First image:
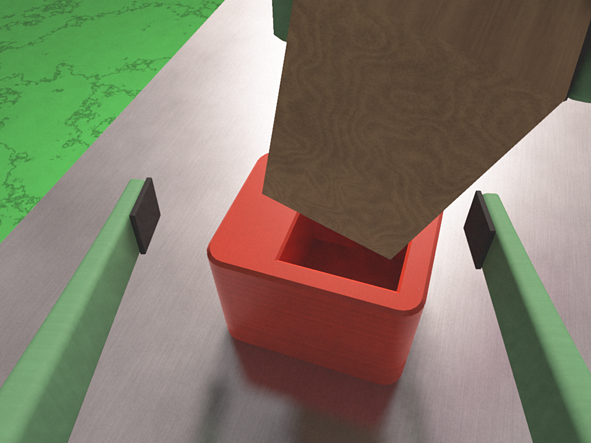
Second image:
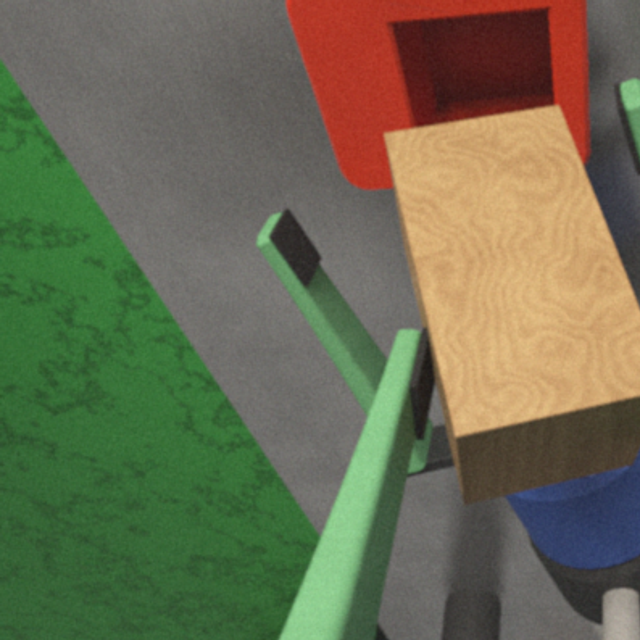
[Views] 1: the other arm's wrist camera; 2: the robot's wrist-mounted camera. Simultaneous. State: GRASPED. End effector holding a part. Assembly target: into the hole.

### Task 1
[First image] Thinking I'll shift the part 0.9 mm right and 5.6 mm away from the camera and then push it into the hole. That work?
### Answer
No. Tilt the part's back end 12° left and 18° away from the camera, pivoting on its tip. Roll it 6° counterclockwise, as seen from its back end. Then make that move, and slide it straight in.
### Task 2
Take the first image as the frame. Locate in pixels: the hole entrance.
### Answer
(351, 229)
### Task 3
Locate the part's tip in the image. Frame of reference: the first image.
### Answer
(354, 170)
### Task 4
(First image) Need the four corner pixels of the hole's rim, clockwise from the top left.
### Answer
(314, 179), (418, 201), (397, 290), (278, 258)
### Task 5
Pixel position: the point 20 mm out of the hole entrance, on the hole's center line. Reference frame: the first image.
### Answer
(355, 189)
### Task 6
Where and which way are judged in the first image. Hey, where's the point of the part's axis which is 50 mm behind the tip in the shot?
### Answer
(415, 56)
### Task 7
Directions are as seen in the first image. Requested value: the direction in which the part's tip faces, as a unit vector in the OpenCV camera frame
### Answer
[-0.13, 0.36, 0.92]
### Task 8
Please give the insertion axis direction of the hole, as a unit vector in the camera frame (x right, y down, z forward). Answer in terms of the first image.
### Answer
[0.03, 0.65, 0.76]
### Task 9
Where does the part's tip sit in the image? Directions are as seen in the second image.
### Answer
(474, 182)
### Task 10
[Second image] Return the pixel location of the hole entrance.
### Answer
(480, 95)
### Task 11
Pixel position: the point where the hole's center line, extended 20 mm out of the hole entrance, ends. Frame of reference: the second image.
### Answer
(474, 133)
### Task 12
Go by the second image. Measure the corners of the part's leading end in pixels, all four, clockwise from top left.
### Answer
(384, 133), (558, 105), (546, 221), (404, 247)
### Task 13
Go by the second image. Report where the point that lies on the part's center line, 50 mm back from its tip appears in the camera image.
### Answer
(525, 351)
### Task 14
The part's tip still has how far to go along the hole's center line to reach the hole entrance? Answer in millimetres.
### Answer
33.4 mm
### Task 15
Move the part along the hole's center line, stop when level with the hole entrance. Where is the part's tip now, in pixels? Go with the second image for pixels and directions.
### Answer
(483, 114)
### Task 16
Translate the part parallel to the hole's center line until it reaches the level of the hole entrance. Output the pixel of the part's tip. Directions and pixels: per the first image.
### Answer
(348, 241)
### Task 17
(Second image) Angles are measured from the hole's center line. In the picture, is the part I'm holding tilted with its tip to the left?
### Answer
Yes
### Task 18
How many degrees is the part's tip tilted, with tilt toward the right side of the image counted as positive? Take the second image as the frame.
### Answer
-19°
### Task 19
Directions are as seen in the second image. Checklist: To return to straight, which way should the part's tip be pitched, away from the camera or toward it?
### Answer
The tip should be pitched 11° away from the camera.
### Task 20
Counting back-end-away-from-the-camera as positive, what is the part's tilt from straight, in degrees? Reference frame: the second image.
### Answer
11 degrees
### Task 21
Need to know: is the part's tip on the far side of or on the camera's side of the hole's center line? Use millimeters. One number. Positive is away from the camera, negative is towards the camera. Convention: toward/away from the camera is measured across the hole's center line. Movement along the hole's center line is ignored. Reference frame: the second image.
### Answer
5.4
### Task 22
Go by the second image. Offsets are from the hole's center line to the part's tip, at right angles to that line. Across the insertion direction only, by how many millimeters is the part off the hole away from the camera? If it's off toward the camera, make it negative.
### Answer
+5.4 mm
